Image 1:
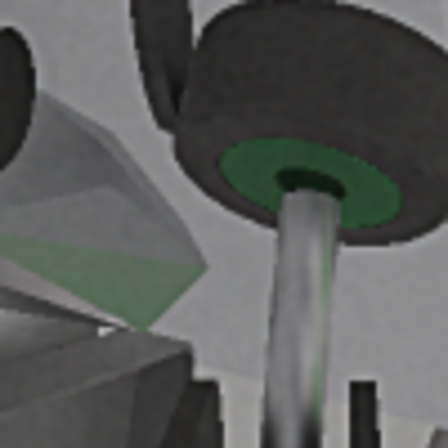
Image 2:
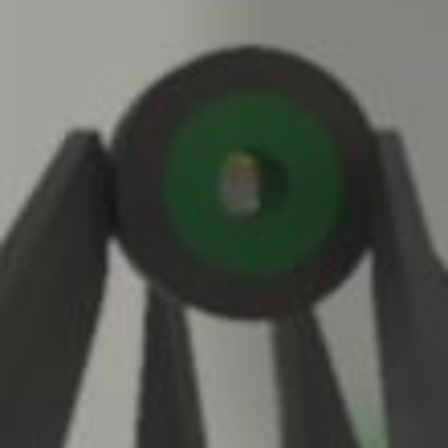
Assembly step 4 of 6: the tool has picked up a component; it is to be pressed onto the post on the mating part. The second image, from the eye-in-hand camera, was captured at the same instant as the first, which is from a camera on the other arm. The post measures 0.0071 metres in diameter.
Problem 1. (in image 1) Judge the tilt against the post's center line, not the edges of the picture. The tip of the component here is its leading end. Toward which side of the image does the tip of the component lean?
Left
